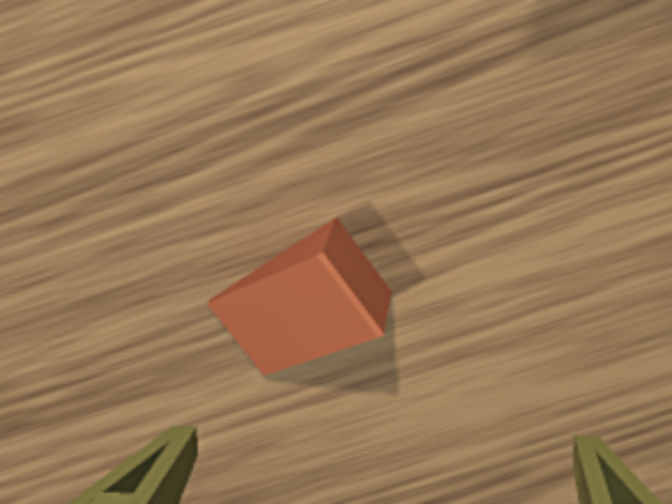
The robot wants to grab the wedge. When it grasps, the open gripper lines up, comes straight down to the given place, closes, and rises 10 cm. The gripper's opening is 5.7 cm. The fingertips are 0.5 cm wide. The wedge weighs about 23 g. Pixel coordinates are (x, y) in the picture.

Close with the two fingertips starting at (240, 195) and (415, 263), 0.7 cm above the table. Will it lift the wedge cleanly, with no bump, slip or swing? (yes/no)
no
